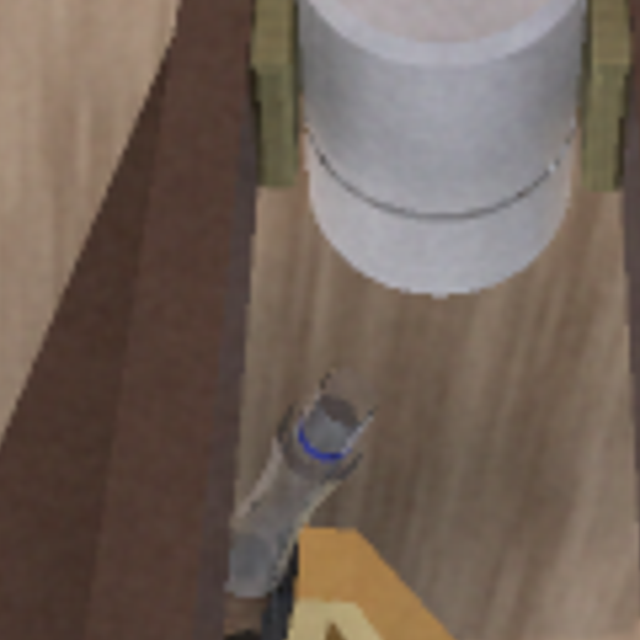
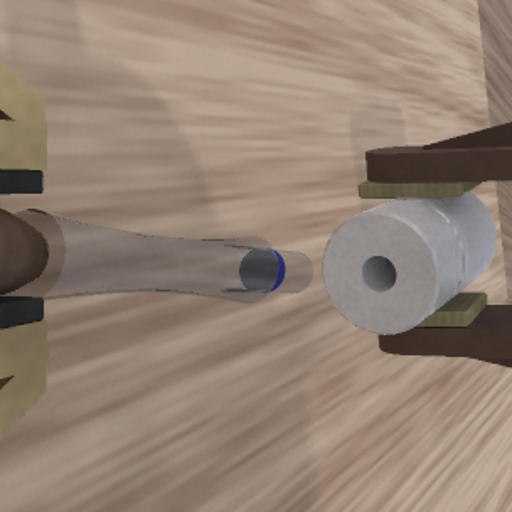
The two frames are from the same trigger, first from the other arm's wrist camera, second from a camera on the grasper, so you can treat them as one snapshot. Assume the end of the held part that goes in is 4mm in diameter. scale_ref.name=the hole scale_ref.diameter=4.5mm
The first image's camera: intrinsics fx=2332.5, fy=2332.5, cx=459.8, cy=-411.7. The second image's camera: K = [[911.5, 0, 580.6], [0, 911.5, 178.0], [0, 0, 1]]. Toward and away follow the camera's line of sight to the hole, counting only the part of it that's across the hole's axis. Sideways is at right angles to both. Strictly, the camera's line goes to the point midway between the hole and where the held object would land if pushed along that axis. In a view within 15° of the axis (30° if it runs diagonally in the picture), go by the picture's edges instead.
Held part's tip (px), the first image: (348, 396)
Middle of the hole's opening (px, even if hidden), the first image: (439, 178)
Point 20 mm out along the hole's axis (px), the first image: (437, 342)
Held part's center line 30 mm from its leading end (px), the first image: (249, 554)
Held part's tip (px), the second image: (295, 272)
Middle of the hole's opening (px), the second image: (379, 274)
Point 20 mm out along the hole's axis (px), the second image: (294, 322)
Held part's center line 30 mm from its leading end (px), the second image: (30, 256)
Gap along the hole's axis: 23 mm
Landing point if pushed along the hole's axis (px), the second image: (393, 226)
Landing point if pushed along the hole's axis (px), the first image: (339, 212)
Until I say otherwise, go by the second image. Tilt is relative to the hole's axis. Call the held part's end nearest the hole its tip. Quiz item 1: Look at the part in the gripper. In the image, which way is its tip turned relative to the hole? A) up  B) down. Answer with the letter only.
B
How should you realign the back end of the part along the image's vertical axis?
Tilt it down
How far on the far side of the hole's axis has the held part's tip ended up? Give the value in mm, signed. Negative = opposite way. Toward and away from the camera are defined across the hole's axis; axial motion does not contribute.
-5
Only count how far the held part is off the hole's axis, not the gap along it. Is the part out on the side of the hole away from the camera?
No
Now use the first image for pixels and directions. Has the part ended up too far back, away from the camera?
No
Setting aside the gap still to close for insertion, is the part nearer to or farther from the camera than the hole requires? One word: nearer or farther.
nearer
